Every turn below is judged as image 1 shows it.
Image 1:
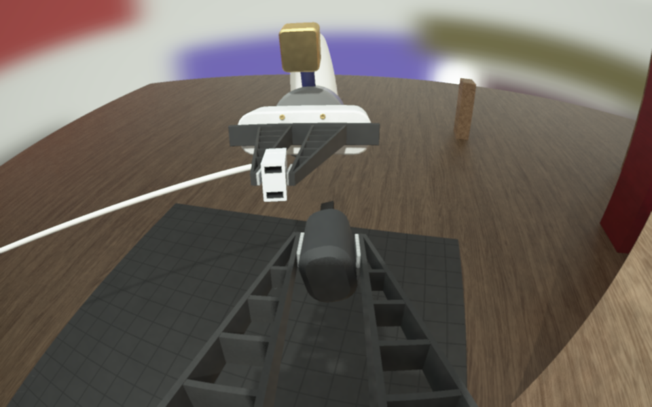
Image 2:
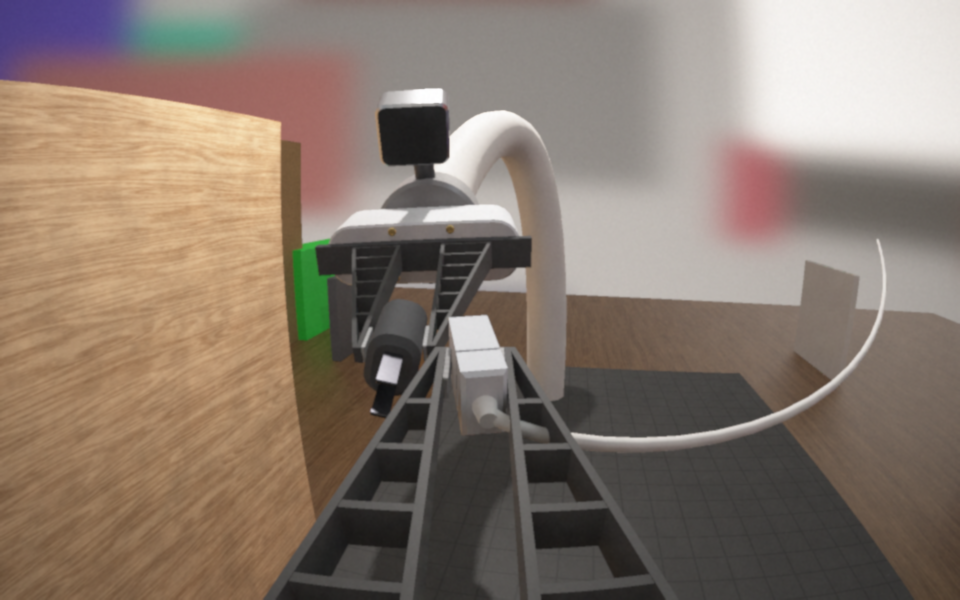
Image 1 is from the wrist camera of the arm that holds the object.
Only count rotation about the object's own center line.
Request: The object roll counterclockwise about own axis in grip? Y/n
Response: Yes
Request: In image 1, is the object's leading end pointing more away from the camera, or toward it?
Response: Away
